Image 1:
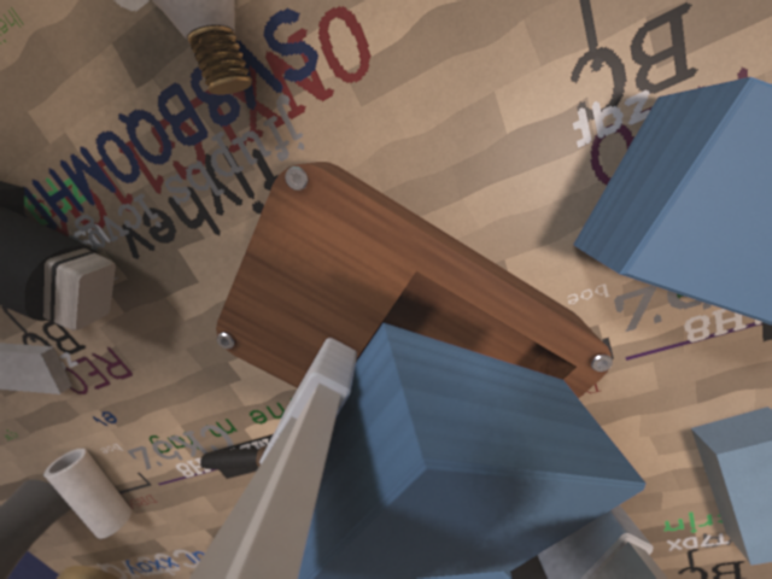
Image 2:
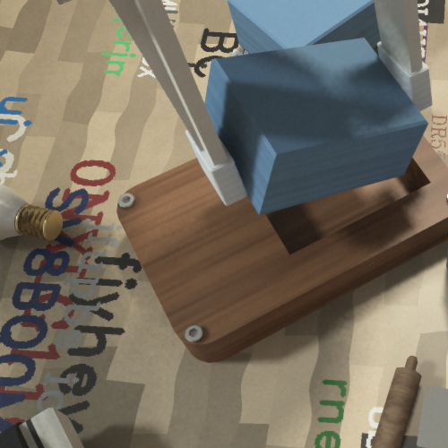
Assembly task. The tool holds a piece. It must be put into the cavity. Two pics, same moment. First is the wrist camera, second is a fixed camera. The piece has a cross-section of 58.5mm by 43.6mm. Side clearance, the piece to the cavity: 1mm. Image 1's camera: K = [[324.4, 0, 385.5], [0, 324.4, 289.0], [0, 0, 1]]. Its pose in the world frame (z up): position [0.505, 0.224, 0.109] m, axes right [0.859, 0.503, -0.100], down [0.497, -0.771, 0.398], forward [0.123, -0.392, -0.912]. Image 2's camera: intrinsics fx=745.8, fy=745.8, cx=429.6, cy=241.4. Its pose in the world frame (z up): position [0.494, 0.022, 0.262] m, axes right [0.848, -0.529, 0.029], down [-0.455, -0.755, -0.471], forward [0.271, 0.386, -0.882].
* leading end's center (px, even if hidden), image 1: (435, 408)
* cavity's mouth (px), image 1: (456, 370)
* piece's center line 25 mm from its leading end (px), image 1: (474, 513)
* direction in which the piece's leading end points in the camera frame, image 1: [-0.20, -0.57, 0.80]
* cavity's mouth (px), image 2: (333, 173)
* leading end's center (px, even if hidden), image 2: (305, 150)
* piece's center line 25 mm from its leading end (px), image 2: (321, 99)
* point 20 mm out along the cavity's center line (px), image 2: (328, 143)
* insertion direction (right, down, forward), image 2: [-0.03, 0.47, 0.88]
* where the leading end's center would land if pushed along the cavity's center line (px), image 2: (312, 184)
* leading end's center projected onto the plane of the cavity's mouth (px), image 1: (432, 358)

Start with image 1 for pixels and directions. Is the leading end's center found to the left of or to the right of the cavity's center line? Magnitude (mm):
left, 7 mm

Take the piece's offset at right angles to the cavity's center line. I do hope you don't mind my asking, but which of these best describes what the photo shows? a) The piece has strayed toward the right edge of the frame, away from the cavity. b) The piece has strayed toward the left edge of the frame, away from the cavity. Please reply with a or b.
b

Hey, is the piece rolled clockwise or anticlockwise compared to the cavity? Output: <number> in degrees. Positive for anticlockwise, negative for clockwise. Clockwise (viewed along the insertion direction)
+0.6

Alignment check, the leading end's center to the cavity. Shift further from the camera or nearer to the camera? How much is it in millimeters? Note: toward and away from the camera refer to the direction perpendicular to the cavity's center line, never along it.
further, 6 mm

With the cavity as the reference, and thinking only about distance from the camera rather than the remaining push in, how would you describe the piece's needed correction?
Further from the camera

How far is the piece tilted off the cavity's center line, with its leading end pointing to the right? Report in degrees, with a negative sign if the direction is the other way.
-14.8

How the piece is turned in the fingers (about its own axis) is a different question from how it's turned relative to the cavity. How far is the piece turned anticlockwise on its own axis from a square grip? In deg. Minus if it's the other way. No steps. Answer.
-0.3

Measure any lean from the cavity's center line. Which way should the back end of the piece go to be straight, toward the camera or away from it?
Toward the camera, by 14.5°.

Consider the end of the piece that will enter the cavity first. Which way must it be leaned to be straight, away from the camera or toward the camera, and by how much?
Away from the camera, 14.5°
